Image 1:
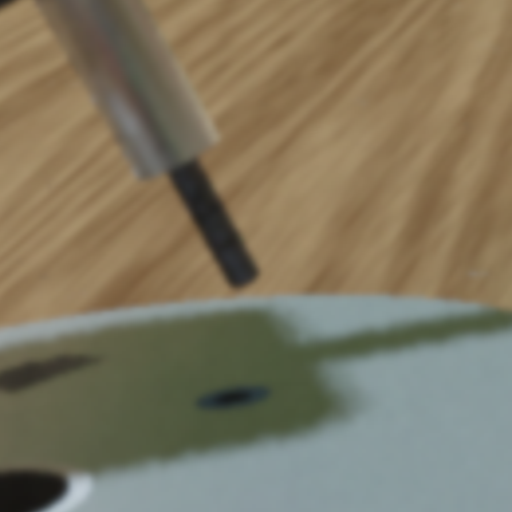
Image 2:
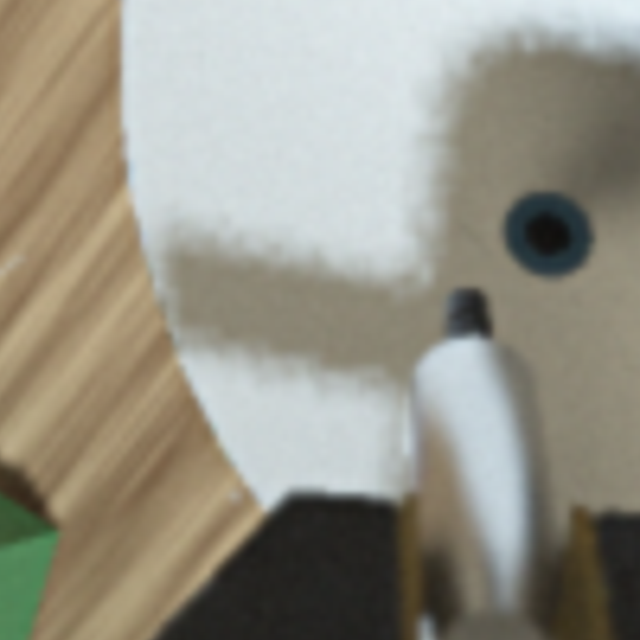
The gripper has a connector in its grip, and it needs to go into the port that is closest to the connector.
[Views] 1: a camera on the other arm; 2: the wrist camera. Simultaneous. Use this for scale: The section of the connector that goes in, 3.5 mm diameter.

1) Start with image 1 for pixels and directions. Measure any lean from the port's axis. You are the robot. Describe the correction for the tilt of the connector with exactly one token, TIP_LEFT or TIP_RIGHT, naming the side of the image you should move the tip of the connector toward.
TIP_LEFT

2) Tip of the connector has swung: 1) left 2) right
2

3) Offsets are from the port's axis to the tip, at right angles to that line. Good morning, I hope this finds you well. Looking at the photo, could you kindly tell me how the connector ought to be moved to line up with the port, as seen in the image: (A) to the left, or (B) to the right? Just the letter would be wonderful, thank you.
A

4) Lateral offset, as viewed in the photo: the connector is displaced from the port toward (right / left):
Right

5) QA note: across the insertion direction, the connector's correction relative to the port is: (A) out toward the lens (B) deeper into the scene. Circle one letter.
A

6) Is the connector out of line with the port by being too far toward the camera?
No
